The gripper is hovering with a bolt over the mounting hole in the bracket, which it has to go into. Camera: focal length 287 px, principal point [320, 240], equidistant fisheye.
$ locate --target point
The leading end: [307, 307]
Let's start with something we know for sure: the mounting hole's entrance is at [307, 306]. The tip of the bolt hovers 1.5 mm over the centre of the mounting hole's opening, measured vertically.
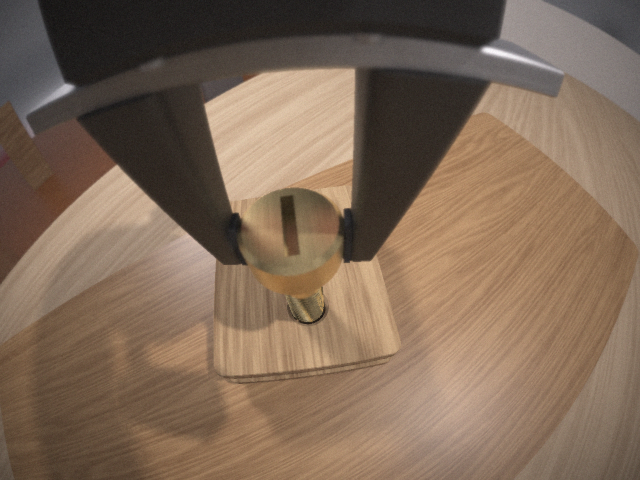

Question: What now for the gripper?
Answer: Move the bolt 1 mm away from the camera. Then guide it straight in.
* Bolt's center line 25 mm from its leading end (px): [302, 285]
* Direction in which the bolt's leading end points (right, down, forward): [0.04, 0.55, 0.83]
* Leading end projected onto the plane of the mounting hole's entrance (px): [307, 308]
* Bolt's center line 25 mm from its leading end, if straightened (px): [302, 283]
